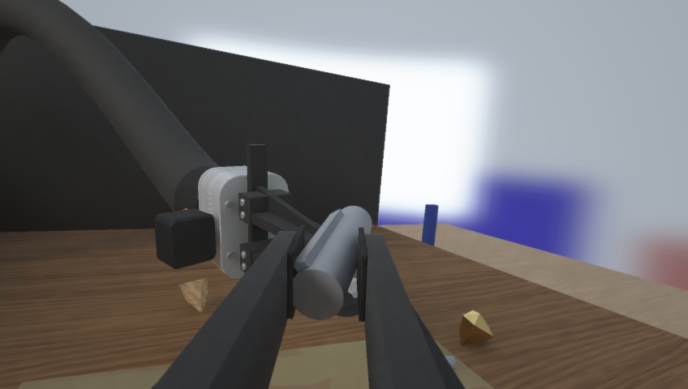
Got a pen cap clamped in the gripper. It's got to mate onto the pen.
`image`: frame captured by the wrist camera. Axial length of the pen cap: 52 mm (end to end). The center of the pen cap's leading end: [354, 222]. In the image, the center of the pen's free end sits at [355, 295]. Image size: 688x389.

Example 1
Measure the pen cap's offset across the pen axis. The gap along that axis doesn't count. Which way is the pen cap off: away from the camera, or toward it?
toward
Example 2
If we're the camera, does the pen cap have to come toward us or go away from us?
away from us
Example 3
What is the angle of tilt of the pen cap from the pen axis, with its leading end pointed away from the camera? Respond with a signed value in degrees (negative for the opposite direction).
-4
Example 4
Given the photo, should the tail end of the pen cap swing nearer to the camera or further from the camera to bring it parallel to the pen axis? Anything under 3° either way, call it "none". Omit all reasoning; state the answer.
Nearer
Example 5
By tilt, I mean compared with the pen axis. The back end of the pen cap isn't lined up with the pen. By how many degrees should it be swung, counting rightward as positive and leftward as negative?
+11°
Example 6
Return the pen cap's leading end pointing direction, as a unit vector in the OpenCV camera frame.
[0.20, -0.26, 0.94]
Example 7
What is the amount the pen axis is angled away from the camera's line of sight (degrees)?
26°
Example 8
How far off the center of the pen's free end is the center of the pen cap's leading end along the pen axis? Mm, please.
12 mm
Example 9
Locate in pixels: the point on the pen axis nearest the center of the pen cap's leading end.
[356, 308]
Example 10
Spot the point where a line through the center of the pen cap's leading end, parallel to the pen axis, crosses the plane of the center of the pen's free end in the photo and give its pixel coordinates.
[353, 215]
